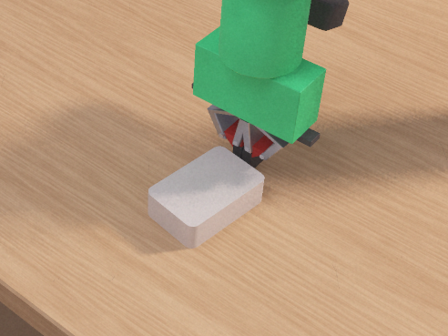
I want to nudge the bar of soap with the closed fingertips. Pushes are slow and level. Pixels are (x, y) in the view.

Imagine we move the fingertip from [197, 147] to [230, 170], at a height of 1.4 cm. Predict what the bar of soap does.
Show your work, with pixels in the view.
In the view, it goes mostly right.
The center of mass is at [206, 195].
The push's line passes above the center of mass.
Pushing right, above the center of mass, turns it clockwise.
Answer: It slides, and turns clockwise by about 30° (seen from above).
